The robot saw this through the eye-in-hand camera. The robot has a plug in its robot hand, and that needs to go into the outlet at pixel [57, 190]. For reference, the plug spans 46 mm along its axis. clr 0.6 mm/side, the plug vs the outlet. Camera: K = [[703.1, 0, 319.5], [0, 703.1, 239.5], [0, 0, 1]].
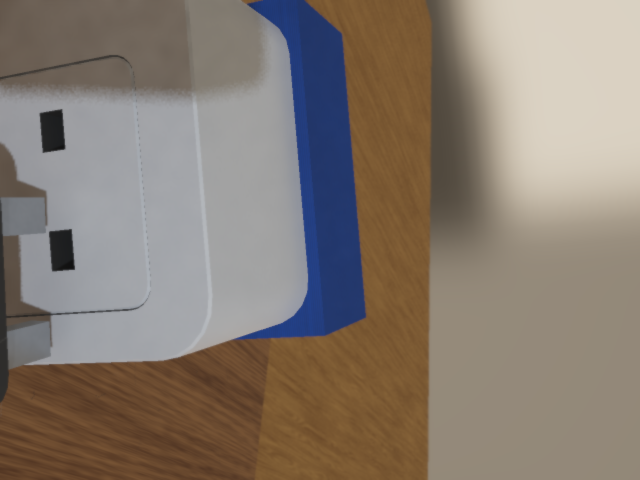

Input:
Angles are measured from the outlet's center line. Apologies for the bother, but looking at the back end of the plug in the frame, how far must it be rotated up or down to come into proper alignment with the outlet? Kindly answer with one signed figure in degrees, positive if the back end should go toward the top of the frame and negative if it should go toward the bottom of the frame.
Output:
+3°
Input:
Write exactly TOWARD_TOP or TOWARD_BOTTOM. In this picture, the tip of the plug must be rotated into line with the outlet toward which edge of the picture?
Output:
TOWARD_BOTTOM
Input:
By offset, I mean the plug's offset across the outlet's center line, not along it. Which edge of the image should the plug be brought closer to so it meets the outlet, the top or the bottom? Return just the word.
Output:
top
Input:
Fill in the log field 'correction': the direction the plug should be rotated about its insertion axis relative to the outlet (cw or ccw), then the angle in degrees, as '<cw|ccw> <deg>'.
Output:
ccw 5
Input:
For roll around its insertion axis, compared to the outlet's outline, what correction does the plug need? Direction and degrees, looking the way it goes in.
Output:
Counterclockwise 5°
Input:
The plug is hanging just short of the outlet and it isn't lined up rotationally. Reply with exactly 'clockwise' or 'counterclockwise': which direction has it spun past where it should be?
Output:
clockwise
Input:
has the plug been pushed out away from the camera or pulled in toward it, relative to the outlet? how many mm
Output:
pushed out away from the camera, 1 mm
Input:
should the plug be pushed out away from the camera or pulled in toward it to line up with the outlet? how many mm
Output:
pulled in toward the camera, 1 mm
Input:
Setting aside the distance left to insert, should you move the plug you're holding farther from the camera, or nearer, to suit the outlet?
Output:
Nearer
